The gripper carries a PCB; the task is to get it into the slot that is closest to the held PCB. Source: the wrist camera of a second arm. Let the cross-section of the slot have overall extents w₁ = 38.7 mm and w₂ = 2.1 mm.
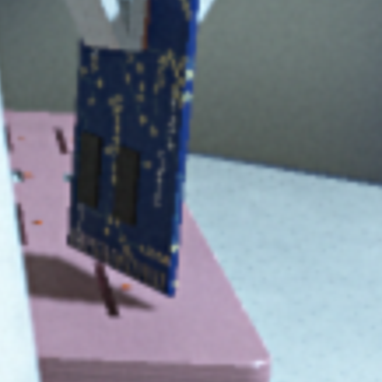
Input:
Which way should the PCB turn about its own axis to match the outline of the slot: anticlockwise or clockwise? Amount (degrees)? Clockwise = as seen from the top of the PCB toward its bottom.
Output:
Clockwise, 24 deg

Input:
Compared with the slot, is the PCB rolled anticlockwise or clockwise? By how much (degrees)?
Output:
Anticlockwise, 24 deg

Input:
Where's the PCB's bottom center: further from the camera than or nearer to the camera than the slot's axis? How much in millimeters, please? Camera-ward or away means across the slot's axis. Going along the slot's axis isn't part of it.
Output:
Unclear from this view: somewhere between 3 mm nearer and 8 mm further. A closer look or another angle would help.

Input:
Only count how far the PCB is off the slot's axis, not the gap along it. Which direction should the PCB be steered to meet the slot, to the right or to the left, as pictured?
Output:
It should be steered to the left.

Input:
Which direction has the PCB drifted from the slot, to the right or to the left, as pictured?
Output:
It has drifted to the right.

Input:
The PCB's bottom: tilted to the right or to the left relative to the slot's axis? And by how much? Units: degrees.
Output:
0 deg

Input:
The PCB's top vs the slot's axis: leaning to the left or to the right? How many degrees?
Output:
0 deg
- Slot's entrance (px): (105, 287)
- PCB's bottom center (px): (118, 270)
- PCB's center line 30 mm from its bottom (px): (130, 109)
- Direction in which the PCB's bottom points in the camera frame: [-0.06, 0.96, 0.29]
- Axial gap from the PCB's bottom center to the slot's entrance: 3 mm
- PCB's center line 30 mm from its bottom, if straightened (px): (130, 109)
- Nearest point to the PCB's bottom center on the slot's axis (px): (106, 273)
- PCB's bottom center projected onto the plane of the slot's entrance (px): (117, 283)
